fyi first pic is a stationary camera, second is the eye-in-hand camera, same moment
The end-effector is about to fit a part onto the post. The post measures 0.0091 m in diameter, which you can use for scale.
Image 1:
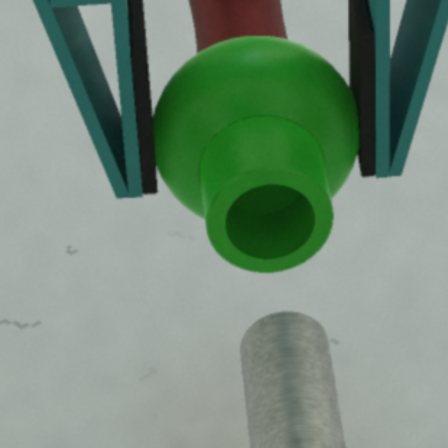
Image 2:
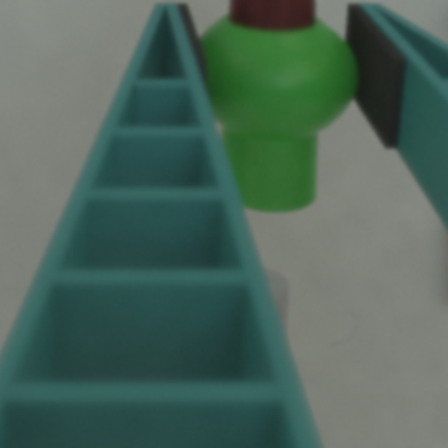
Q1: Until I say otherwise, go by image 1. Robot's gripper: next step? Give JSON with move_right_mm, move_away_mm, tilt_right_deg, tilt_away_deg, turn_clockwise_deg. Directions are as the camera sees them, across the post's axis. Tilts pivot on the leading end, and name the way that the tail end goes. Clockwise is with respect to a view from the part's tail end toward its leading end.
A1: {"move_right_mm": -0.3, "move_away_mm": 4.5, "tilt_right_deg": 1, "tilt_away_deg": 0, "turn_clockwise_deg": 0}
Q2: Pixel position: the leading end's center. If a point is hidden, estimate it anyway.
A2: (270, 222)
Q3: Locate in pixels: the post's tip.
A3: (284, 347)
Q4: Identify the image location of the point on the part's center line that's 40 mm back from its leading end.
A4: (241, 42)
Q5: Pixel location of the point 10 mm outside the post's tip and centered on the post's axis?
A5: (276, 291)
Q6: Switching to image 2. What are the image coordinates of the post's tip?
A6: (258, 281)
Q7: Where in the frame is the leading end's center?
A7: (268, 192)
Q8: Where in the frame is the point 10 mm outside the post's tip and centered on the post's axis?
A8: (260, 220)
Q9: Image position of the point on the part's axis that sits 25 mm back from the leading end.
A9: (271, 26)
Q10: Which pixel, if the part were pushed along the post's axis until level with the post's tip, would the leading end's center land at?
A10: (264, 297)
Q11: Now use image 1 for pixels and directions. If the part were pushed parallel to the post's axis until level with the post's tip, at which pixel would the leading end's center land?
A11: (282, 312)
